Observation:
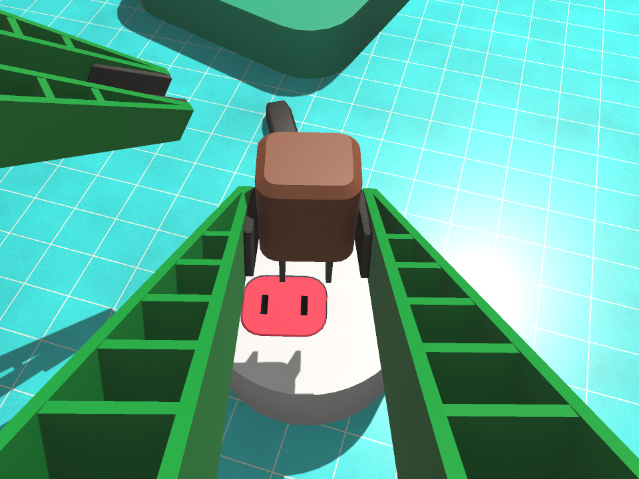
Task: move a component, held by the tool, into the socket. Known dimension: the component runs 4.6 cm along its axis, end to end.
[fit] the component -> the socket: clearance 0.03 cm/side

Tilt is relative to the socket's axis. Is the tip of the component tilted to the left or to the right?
The tip is tilted to the left.
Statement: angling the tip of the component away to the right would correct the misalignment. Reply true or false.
true
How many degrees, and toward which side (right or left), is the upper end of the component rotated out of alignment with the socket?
2° to the right
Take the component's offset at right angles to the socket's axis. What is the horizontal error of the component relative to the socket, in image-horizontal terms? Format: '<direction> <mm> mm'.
right 6.8 mm
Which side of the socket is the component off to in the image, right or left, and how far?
Right, 6.8 mm
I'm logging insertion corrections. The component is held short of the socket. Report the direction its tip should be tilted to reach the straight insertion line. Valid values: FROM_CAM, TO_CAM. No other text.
FROM_CAM
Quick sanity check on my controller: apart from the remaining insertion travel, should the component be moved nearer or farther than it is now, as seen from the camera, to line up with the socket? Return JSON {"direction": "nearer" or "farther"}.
{"direction": "farther"}
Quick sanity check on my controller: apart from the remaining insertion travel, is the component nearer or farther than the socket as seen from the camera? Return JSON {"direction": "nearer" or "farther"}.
{"direction": "nearer"}
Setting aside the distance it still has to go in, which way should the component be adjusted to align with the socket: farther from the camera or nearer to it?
Farther
